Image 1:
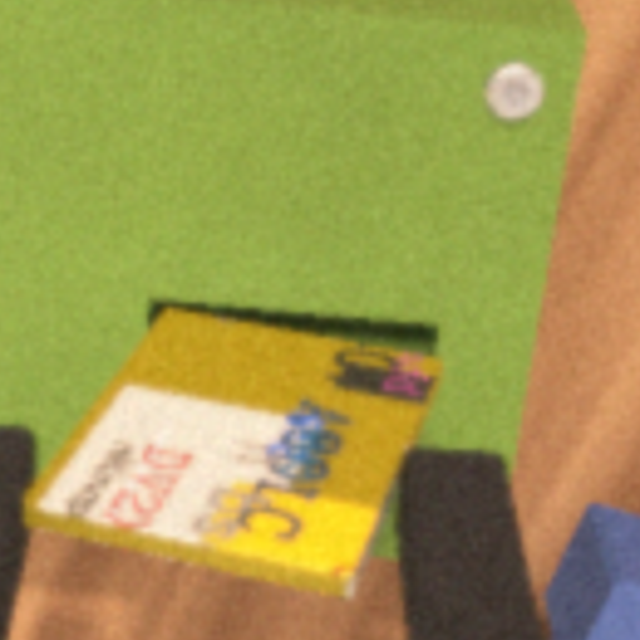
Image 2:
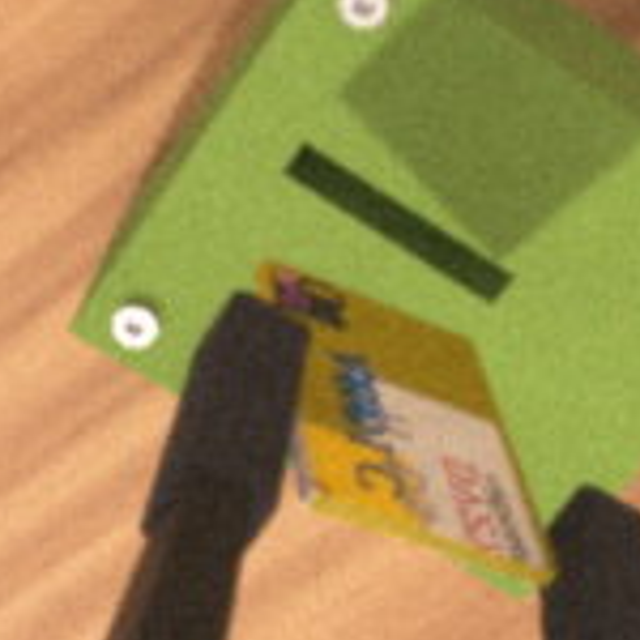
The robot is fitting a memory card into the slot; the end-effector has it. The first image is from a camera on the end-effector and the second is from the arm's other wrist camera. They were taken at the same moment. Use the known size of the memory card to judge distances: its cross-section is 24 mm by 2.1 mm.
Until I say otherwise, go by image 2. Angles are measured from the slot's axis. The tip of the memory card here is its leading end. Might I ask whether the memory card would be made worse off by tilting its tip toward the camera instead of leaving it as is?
Yes
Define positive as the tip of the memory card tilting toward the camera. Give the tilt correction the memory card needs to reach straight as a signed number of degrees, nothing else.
-7
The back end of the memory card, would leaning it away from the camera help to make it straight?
No
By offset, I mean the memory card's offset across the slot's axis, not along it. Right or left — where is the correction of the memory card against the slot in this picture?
Right
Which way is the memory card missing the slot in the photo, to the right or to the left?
It's missing it to the left.
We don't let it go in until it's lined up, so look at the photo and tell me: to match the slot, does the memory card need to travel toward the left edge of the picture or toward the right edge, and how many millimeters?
Toward the right edge, 2.4 mm
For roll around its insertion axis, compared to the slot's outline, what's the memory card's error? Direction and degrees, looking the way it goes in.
Counterclockwise 3°
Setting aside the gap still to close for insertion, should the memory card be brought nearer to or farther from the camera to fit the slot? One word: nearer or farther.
nearer
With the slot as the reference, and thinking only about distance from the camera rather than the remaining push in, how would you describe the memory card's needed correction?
Closer to the camera
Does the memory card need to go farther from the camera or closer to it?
Closer to the camera, by 4.0 mm.
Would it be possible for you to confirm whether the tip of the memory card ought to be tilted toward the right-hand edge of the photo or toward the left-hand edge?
It ought to be tilted toward the right-hand edge.
